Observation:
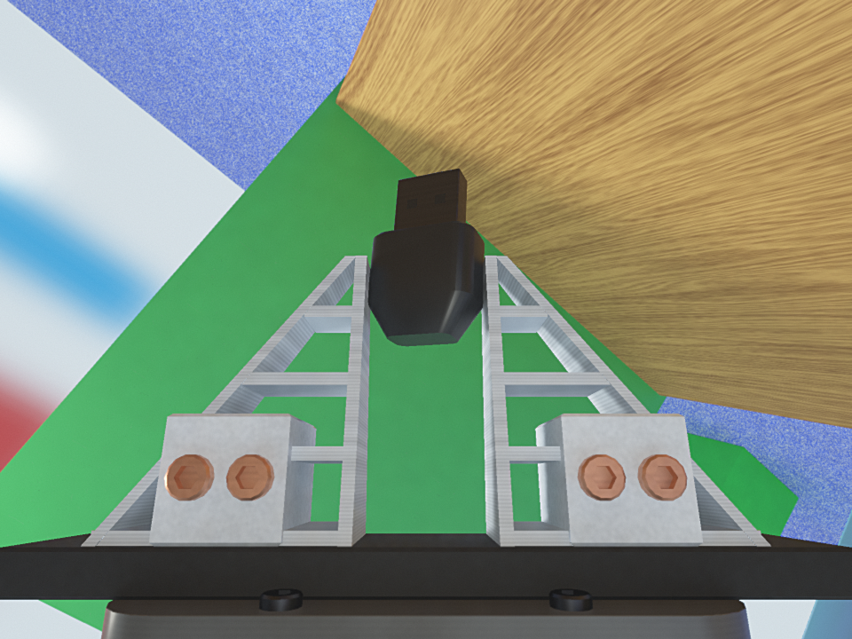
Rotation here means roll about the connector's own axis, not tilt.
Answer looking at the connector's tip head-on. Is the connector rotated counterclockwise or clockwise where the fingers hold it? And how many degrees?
Clockwise, 23 deg

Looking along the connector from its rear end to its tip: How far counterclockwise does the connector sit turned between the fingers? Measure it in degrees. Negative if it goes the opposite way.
23

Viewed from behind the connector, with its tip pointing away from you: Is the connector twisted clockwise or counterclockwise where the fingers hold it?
Counterclockwise

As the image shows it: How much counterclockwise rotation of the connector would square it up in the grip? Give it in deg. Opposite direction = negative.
-23

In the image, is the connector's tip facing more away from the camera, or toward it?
Away
